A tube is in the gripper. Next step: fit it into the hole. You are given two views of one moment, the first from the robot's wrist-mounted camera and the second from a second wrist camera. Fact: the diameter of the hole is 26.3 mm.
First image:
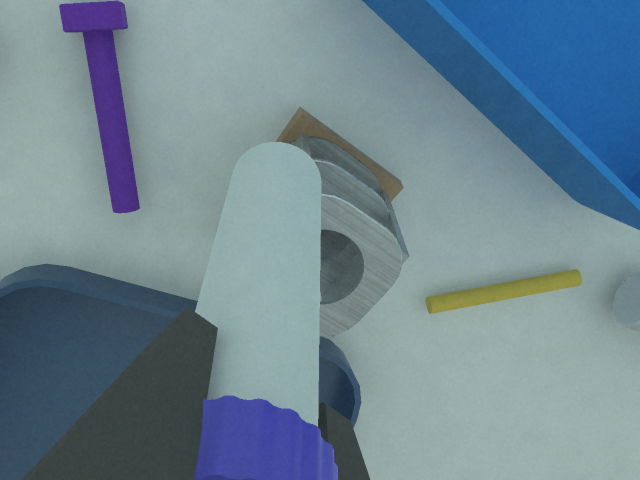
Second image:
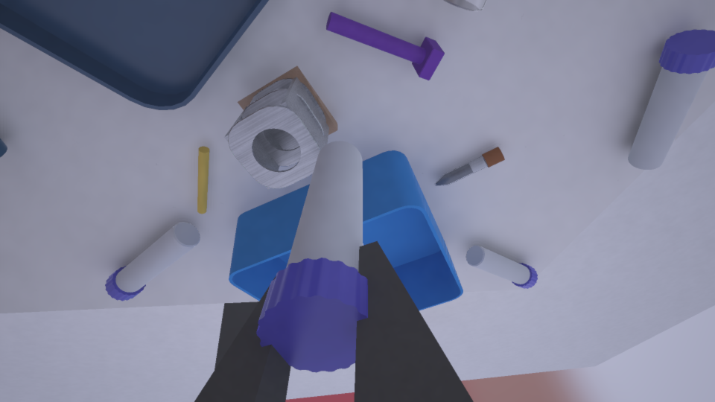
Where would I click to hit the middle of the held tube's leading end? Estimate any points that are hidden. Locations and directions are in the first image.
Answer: x=276, y=181

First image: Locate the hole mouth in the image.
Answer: x=320, y=268

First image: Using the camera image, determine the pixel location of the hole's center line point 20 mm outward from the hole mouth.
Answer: x=324, y=305

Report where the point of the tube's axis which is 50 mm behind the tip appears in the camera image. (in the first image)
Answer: x=261, y=292

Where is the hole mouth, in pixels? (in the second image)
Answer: x=276, y=151

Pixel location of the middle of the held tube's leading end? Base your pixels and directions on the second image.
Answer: x=339, y=161

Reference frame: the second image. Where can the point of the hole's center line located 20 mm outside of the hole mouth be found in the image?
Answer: x=269, y=169

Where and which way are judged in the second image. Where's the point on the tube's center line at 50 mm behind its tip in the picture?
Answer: x=332, y=213

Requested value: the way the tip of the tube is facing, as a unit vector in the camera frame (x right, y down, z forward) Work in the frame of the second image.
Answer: [0.01, -0.51, 0.86]

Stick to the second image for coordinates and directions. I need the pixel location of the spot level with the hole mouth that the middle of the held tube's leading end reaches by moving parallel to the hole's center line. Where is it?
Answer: x=340, y=153

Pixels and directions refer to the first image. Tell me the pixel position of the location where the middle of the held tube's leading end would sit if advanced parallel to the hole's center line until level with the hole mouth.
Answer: x=277, y=169

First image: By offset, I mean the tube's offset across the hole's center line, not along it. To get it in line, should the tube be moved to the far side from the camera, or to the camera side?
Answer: To the far side from the camera, 32.7 mm.

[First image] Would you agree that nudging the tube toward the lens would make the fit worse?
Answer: Yes

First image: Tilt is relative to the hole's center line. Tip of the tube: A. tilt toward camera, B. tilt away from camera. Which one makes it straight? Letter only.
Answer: B

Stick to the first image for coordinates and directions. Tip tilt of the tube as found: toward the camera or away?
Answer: As found, the tip is tilted 3° toward the camera.

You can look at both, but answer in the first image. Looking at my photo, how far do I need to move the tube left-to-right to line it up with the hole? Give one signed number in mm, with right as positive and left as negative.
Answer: +11.0 mm

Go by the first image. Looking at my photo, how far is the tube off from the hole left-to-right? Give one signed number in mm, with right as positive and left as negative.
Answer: -11.0 mm

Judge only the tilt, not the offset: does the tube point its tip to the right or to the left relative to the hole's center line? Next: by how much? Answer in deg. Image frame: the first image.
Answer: right, 3°

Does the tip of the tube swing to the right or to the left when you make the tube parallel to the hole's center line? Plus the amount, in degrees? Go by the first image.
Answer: left, 3°
